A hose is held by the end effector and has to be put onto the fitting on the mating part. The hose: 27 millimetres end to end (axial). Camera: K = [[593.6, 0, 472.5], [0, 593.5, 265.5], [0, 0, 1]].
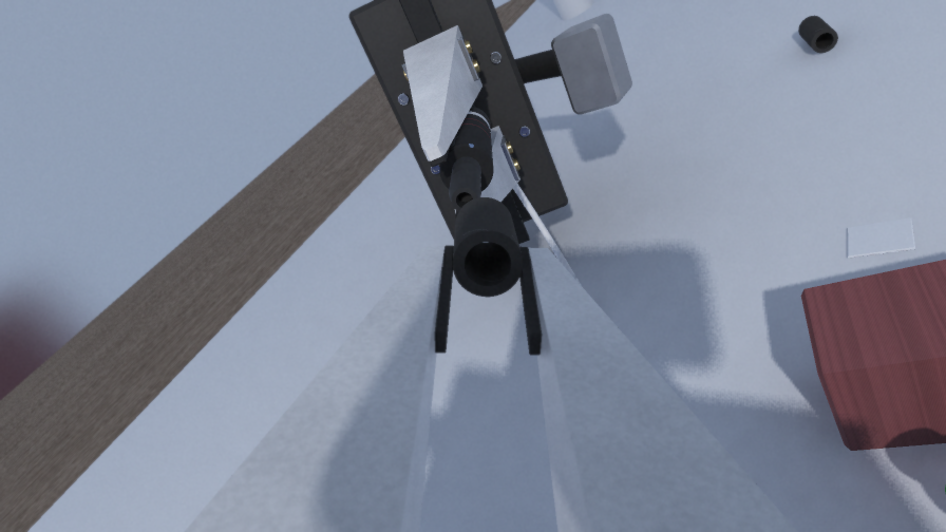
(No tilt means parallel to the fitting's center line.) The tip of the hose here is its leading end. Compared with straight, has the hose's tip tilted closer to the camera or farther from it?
Farther from the camera.
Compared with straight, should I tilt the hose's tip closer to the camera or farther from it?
Closer to the camera.
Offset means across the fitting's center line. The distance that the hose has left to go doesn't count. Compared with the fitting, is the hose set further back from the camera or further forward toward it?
Further back
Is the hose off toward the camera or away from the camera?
away from the camera
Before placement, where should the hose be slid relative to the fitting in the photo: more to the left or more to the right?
It should be slid more to the left.
